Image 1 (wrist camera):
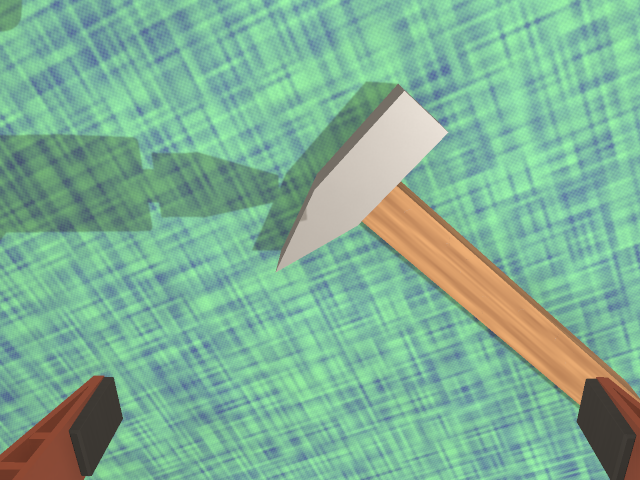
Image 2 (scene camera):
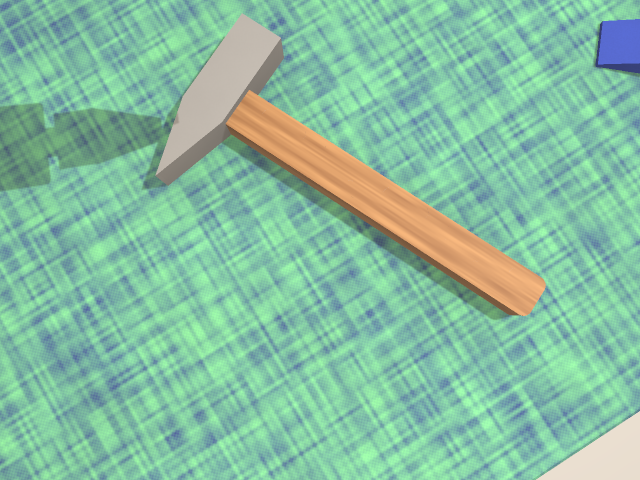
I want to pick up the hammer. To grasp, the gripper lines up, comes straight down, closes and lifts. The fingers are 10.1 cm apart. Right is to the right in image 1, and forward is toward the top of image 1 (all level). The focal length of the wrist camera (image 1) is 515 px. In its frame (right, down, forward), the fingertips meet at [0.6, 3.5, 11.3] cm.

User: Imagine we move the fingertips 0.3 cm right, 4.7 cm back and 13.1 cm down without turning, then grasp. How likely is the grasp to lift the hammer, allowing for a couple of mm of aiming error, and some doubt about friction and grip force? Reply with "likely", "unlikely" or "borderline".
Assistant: unlikely
